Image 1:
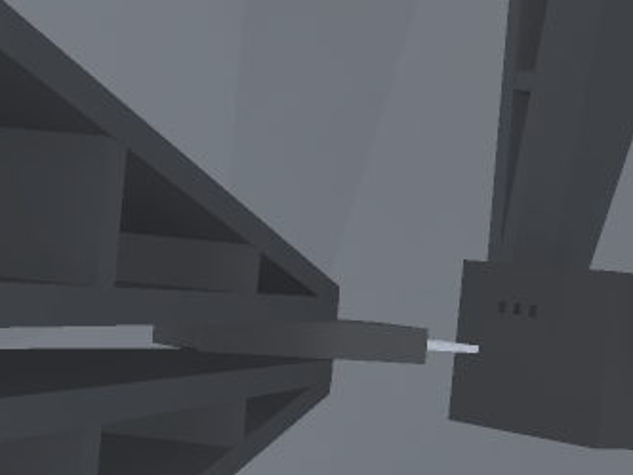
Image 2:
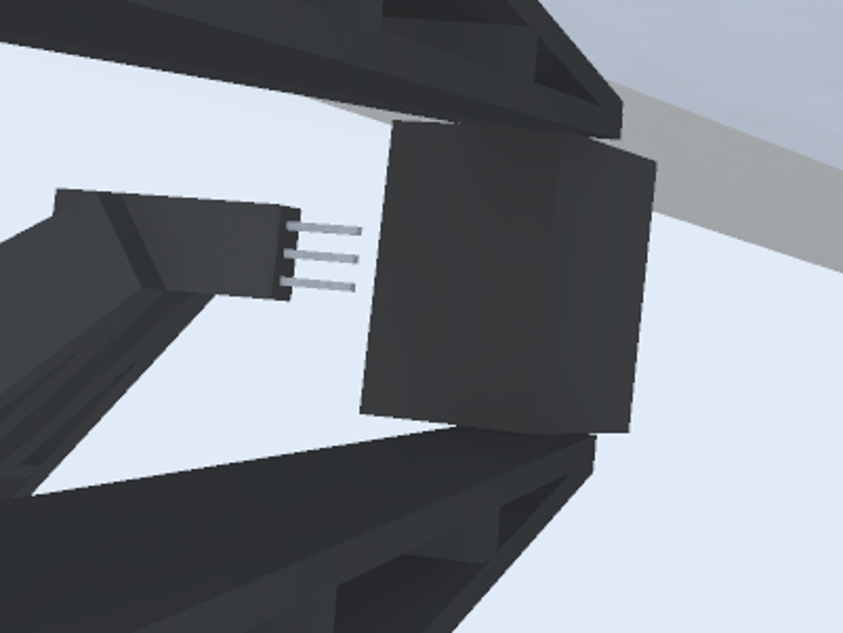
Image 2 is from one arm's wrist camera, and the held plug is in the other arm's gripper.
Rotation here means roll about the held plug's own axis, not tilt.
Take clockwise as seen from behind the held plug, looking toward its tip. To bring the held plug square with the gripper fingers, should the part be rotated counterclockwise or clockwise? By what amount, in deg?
0 degrees

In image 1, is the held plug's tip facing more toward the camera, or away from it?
Away
